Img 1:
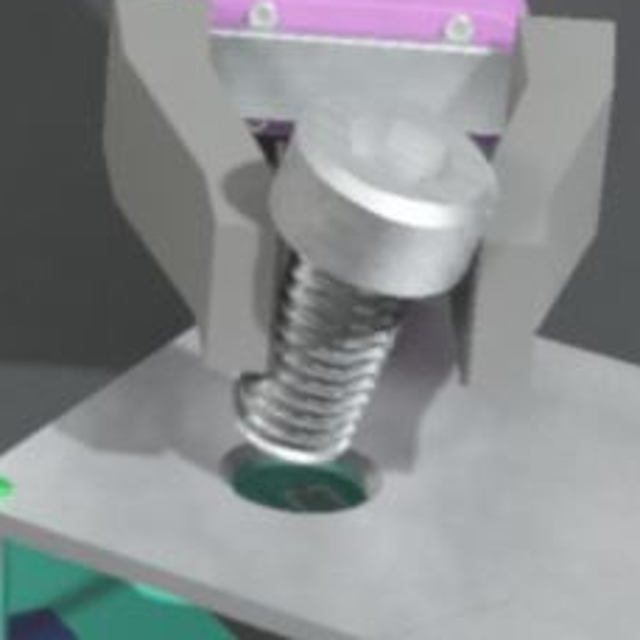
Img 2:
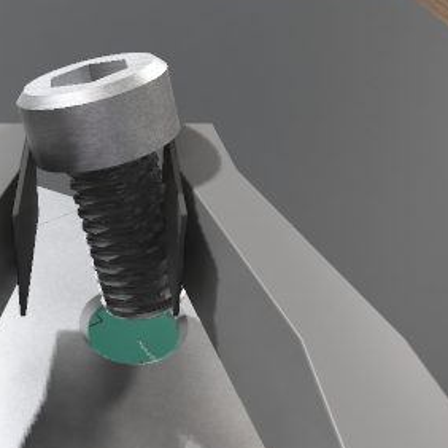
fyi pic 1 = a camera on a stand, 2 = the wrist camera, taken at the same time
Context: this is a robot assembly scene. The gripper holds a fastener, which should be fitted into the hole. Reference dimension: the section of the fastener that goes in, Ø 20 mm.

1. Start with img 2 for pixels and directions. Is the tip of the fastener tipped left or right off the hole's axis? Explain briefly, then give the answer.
Tip at (145, 297)
50 mm back along its center line: (92, 85)
If it were straight, that would be at (155, 94)
The difference has a component of 65.7 px left
At about 5.16 px/mm, that's 65.7 / 5.16 = 12.7 mm
Its tail end leans asin(12.7 / 50) = 15° that way, so its tip points right
=> right
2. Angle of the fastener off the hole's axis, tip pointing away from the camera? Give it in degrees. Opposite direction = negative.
-10
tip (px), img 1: (288, 423)
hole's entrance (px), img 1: (300, 474)
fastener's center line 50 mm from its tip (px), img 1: (395, 162)
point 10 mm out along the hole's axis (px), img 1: (305, 415)
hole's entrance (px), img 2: (133, 322)
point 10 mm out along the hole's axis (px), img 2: (134, 289)
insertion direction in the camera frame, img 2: [0.00, 0.85, 0.53]
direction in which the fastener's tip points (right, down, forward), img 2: [0.24, 0.91, 0.34]
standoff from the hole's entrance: 8.3 mm
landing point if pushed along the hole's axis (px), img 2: (144, 323)
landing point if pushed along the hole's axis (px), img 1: (284, 471)
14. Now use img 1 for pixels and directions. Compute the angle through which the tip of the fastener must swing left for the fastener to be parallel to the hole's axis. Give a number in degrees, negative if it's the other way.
-14
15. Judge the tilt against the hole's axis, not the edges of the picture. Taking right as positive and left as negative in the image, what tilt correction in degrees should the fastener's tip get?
14°
